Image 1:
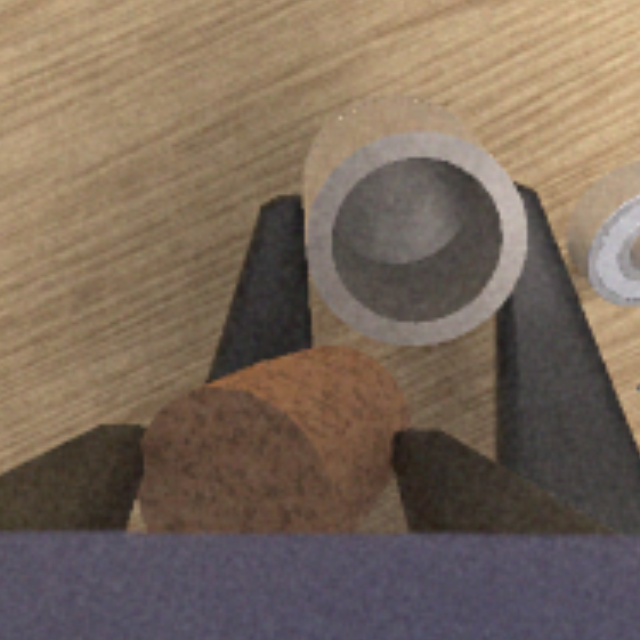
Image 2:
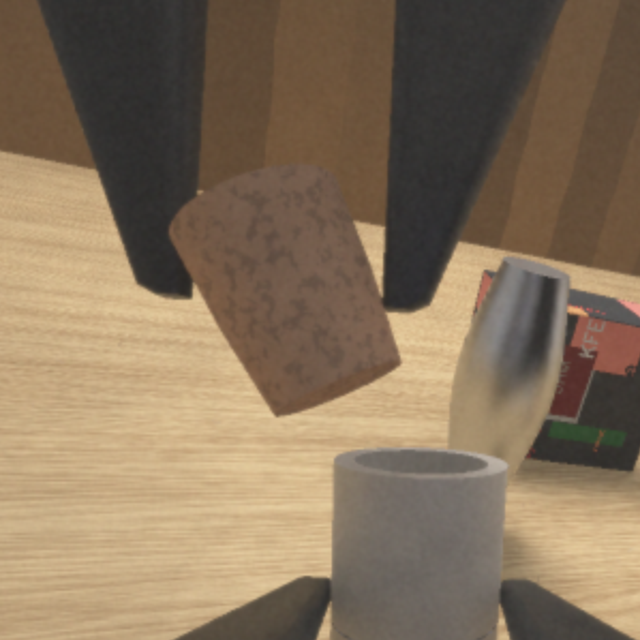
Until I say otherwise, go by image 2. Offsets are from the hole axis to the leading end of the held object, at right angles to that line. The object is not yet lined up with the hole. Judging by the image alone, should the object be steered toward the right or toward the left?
Toward the right

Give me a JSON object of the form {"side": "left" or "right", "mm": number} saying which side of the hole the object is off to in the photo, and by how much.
{"side": "left", "mm": 11}

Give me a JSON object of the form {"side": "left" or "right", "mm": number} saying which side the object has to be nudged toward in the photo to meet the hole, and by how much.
{"side": "right", "mm": 11}

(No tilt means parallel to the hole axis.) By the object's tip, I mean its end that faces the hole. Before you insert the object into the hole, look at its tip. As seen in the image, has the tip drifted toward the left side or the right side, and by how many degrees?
The right side, 26 degrees

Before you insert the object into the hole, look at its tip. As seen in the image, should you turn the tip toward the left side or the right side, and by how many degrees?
The left side, 26 degrees

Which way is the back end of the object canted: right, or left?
It's canted left.

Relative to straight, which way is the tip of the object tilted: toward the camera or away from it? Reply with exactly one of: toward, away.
toward

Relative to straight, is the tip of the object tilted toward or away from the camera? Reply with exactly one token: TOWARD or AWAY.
TOWARD

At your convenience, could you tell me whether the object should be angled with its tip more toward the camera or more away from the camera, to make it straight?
Away

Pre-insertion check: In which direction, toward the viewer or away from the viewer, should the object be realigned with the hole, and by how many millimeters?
Away from the viewer, 15 mm

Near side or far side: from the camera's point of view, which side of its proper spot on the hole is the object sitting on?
Near side
